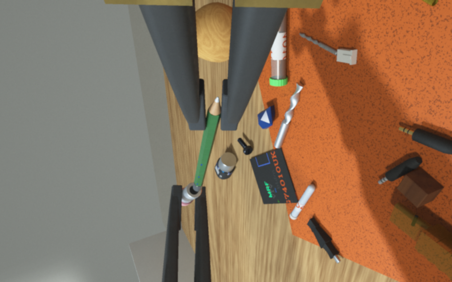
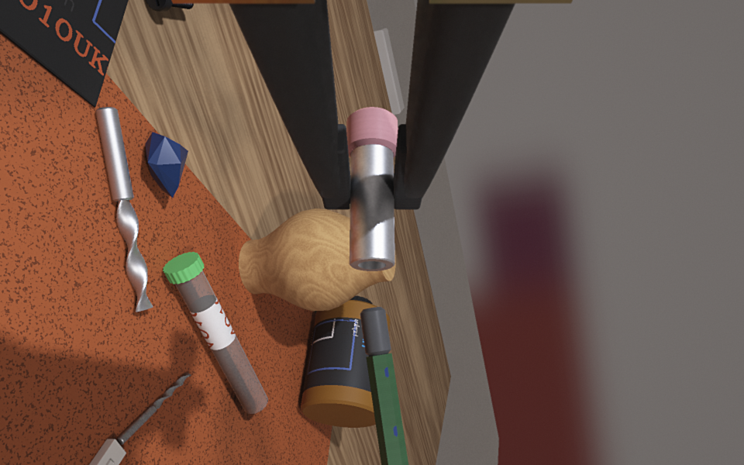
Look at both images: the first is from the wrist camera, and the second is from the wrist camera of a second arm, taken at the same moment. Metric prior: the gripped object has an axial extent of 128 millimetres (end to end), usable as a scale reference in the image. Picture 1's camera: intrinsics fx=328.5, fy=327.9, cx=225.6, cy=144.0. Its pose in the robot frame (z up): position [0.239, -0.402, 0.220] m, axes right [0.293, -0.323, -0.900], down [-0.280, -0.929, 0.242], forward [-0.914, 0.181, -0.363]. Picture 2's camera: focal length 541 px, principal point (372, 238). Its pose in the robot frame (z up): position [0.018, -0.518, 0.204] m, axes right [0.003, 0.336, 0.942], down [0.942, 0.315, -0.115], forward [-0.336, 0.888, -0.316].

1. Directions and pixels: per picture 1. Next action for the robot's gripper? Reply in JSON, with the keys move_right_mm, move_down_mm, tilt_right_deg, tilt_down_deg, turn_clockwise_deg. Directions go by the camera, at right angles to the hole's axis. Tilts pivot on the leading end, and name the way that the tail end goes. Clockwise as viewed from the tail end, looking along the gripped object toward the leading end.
{"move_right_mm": 0.0, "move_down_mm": 0.0, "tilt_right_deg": 8, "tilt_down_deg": 9, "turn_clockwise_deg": 0}
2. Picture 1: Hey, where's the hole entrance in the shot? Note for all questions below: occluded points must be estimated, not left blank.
(194, 189)
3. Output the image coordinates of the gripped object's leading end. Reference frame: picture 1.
(197, 187)
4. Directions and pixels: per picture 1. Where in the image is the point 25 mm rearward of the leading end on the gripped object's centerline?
(199, 176)
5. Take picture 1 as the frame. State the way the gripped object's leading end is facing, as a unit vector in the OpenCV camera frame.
[-0.15, 0.43, 0.89]
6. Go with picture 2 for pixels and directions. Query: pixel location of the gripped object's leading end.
(372, 308)
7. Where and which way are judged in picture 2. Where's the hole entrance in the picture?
(372, 265)
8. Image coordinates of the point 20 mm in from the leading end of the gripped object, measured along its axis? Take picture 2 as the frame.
(382, 381)
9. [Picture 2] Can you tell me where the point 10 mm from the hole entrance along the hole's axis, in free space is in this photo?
(372, 299)
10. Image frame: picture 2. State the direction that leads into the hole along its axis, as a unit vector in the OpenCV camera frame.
[0.00, -0.94, 0.33]
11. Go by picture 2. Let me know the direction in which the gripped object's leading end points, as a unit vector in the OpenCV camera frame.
[-0.15, -0.97, 0.19]
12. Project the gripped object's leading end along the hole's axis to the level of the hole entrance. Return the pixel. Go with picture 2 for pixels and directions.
(372, 265)
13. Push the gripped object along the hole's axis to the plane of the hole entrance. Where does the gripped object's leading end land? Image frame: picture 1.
(194, 189)
